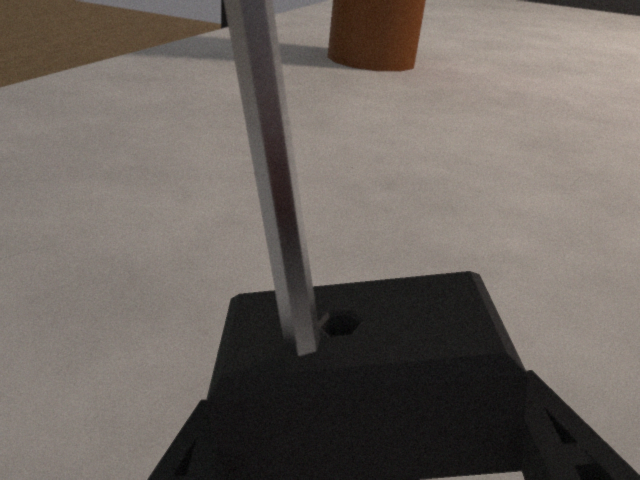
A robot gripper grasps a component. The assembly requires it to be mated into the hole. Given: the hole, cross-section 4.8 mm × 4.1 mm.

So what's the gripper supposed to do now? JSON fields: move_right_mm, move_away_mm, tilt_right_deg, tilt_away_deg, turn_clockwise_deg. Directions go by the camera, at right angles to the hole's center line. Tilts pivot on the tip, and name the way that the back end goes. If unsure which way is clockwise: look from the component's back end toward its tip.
{"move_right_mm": 4.5, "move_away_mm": 5.4, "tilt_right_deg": 0, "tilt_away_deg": 0, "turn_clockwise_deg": 17}
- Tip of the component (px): (303, 346)
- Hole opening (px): (339, 322)
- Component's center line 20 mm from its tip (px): (276, 174)
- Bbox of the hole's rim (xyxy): [320, 312, 358, 334]
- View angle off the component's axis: 53 degrees
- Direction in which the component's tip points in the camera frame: [0.11, 0.88, 0.46]
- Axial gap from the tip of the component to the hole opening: 1 mm
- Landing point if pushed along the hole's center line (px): (304, 356)
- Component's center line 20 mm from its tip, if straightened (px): (276, 174)
